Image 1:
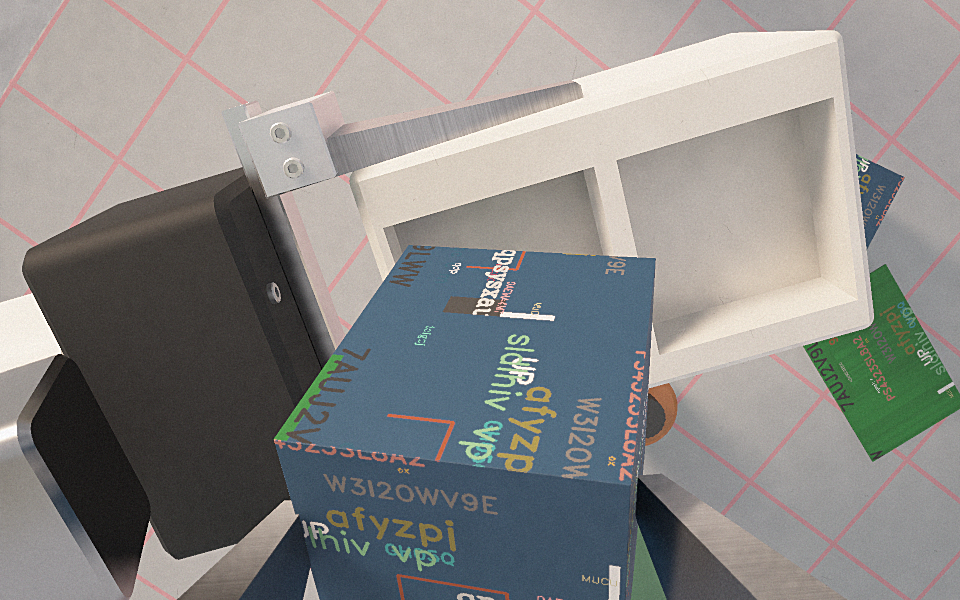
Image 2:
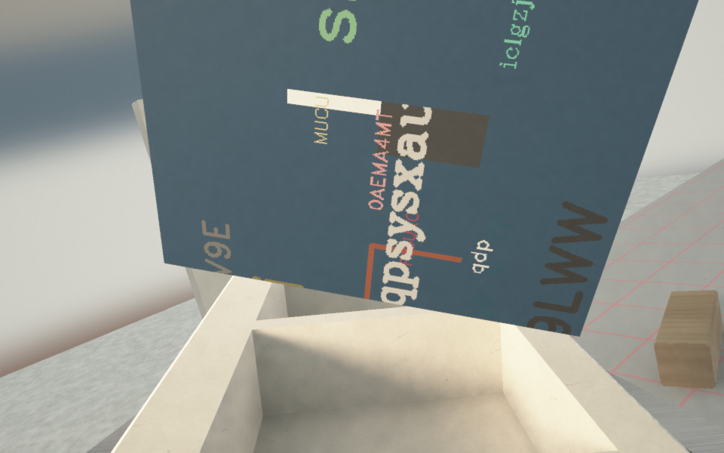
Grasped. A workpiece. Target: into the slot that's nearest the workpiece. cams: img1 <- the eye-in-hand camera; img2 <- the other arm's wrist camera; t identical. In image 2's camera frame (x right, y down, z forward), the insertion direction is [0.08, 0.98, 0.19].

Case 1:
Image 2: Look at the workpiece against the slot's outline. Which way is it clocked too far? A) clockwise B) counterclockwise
A
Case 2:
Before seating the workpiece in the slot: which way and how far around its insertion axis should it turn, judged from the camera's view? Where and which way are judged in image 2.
counterclockwise 13°
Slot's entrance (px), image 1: x=515, y=297
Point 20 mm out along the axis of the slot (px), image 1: x=524, y=326
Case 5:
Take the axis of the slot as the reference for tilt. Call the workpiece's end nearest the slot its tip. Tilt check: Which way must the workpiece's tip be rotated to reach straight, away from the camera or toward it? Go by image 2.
The tip must be rotated 20° toward the camera.
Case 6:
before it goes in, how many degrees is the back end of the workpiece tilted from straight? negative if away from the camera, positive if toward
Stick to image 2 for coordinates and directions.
+20°
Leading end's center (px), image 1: x=531, y=353
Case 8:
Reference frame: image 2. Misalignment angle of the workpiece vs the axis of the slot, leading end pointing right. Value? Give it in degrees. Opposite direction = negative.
-9
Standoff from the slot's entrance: 27.7 mm
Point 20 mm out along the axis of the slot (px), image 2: x=375, y=253
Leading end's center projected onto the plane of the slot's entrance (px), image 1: x=518, y=308
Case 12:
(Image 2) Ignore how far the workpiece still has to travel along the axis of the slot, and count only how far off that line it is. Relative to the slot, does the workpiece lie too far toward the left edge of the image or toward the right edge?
It lies too far toward the right edge.
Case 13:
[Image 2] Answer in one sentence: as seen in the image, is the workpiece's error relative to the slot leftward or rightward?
Its error is rightward.
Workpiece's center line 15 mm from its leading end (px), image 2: x=403, y=106
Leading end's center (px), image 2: x=392, y=202
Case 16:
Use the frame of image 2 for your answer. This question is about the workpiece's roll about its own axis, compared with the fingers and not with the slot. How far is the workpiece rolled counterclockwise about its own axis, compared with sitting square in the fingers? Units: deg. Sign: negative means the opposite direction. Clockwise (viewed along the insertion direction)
2
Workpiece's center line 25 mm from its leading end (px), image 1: x=506, y=432
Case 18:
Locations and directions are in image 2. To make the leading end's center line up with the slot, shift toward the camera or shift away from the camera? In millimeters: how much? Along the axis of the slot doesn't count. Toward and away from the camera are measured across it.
0.1 mm toward
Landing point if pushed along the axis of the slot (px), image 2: x=405, y=372
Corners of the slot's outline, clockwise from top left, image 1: x=382, y=227, x=594, y=166, x=638, y=360, x=445, y=414
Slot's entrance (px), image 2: x=385, y=373
